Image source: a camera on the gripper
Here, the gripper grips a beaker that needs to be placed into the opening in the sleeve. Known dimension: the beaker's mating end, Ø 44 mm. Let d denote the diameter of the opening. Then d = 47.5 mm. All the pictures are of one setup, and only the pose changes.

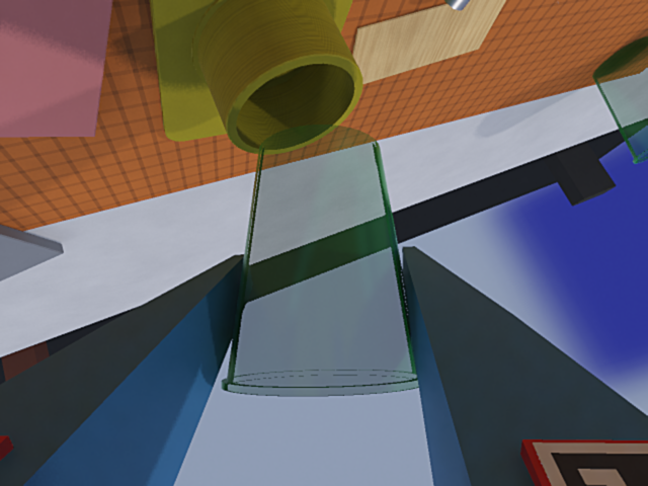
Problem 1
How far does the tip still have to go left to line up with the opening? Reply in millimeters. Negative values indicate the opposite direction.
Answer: 0.9
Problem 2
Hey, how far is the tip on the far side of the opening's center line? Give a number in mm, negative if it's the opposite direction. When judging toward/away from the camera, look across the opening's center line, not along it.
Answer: 0.0
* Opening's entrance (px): [297, 111]
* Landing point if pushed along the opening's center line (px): [299, 110]

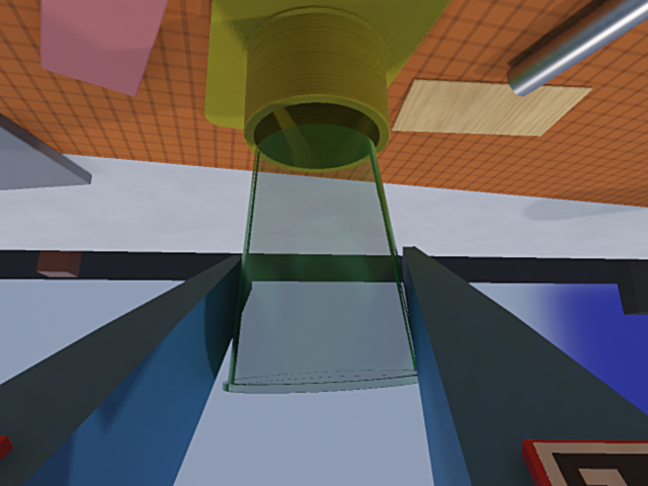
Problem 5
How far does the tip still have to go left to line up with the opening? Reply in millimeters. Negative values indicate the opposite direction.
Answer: -0.7
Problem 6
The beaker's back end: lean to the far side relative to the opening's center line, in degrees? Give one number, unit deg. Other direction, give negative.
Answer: 2
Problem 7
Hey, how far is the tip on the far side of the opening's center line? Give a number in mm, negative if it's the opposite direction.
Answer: -2.8
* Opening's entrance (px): [316, 140]
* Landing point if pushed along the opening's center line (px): [315, 136]

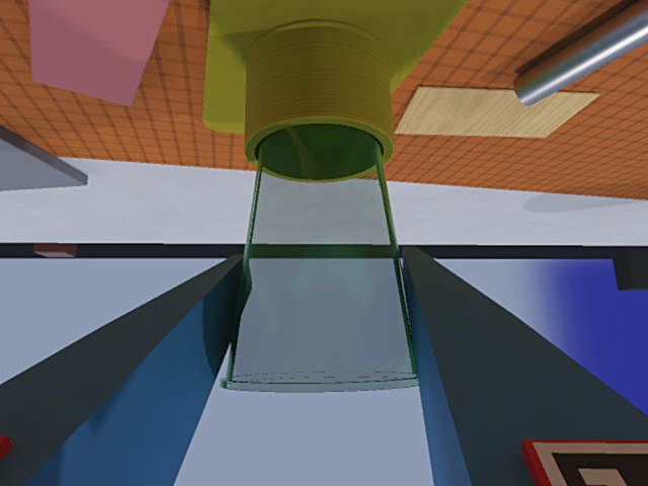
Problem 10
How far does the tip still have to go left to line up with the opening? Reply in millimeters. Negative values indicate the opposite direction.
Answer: 0.3
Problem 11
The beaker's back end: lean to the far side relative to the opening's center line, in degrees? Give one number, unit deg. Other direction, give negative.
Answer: -2
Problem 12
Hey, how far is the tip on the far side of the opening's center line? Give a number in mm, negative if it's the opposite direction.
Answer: -1.6
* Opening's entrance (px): [319, 155]
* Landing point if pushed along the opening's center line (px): [320, 153]

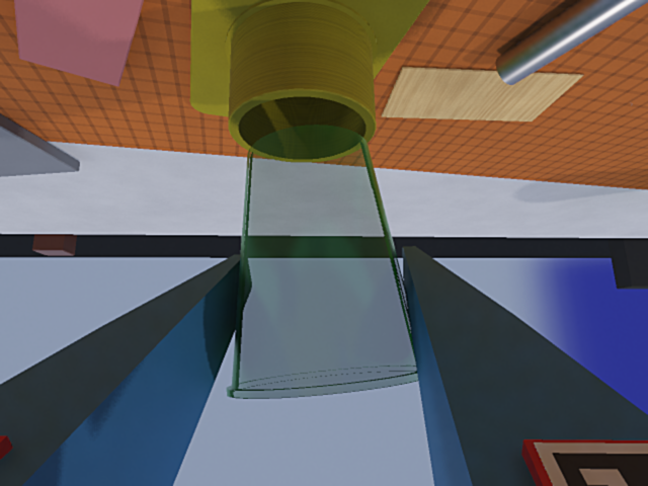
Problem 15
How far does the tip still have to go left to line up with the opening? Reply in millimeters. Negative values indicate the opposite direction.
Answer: 1.9
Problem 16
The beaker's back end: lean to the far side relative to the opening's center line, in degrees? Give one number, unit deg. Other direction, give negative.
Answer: -1
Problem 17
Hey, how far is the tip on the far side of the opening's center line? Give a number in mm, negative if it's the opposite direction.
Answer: -2.1
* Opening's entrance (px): [302, 132]
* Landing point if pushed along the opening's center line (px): [307, 130]

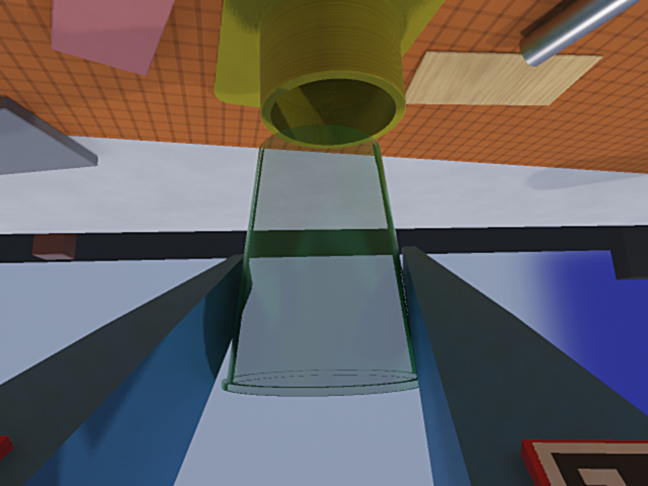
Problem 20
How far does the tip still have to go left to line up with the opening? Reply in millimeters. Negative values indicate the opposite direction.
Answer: -5.7
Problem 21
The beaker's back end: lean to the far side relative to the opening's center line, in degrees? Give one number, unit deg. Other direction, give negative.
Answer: 0
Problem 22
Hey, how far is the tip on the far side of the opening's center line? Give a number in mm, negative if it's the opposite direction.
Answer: -3.3
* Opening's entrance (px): [333, 116]
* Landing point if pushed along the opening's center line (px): [317, 112]

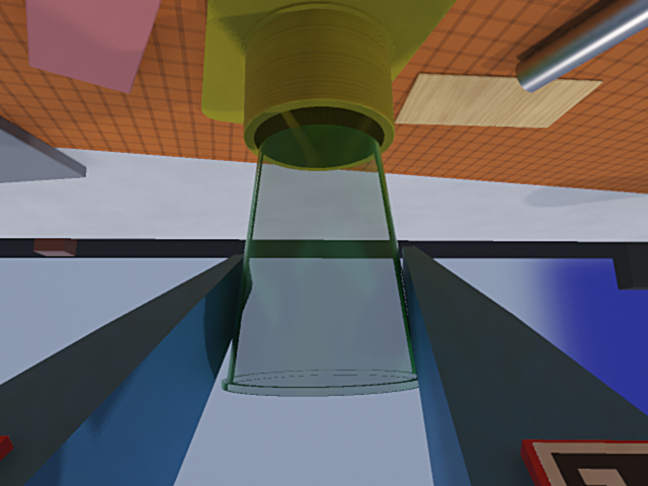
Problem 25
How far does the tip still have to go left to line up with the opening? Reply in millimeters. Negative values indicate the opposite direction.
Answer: 0.0
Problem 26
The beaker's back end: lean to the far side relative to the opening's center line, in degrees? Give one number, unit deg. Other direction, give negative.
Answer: 0
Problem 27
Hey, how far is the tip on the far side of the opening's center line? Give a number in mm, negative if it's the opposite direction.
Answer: 0.0
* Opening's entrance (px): [319, 141]
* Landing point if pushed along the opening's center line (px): [319, 141]

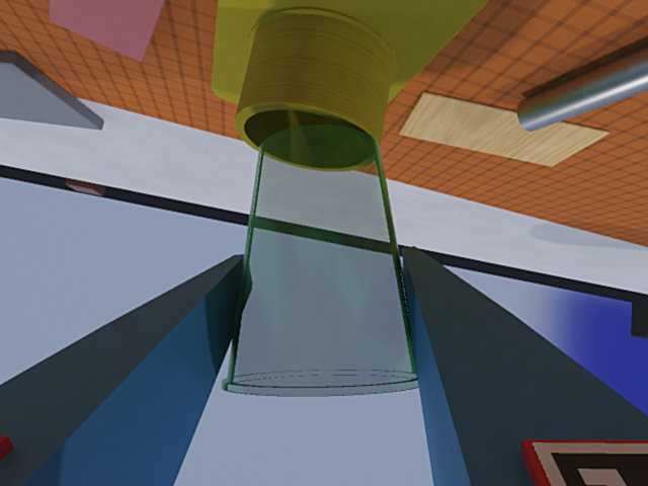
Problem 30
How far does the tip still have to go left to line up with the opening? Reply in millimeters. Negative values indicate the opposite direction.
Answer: 5.5
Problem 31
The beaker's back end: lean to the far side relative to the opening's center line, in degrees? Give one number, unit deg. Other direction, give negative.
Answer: -3
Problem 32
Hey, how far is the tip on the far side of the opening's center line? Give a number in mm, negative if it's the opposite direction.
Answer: -4.5
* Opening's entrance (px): [306, 143]
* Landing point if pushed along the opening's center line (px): [322, 141]

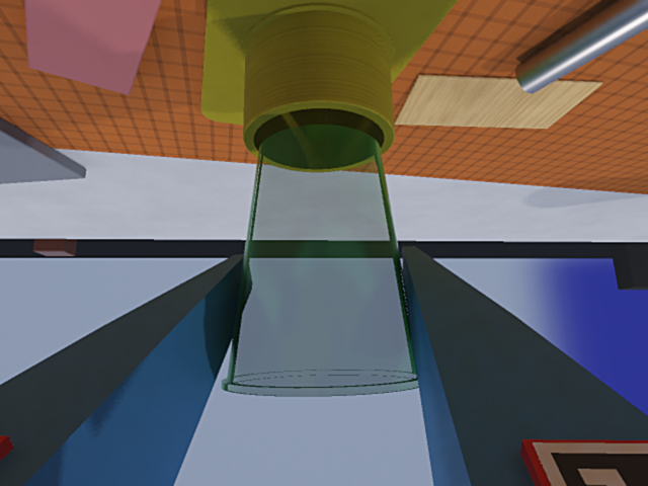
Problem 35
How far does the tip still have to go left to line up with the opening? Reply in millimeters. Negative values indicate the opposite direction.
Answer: 0.1
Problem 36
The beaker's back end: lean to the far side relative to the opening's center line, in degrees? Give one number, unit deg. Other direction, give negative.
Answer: 0
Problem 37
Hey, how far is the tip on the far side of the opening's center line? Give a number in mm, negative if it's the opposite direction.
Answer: 0.0
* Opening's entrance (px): [319, 143]
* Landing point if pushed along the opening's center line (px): [319, 143]
